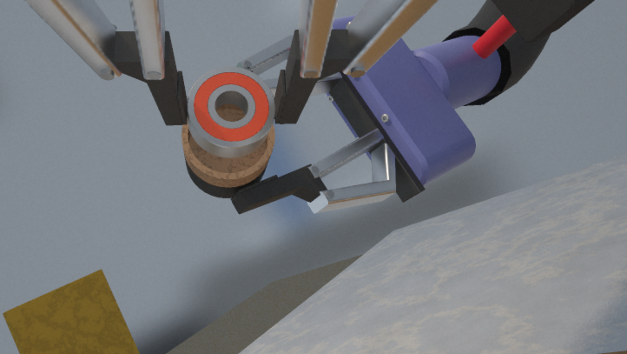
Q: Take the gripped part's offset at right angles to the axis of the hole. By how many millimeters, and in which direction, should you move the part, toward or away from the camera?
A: 2.5 mm toward the camera
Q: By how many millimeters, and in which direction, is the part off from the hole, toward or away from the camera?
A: 2.5 mm away from the camera
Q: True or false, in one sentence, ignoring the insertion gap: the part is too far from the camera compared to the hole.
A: True, it is too far from the camera.
